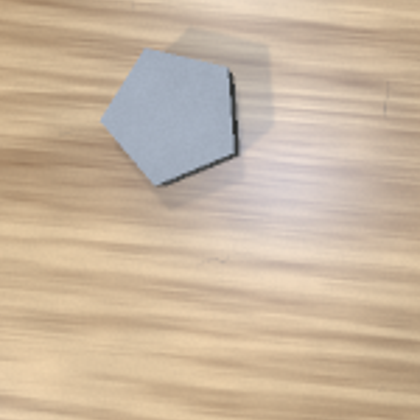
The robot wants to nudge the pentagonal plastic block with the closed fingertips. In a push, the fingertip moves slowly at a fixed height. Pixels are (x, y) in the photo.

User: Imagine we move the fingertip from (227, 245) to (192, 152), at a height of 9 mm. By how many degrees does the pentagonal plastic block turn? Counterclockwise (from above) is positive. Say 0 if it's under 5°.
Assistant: 0
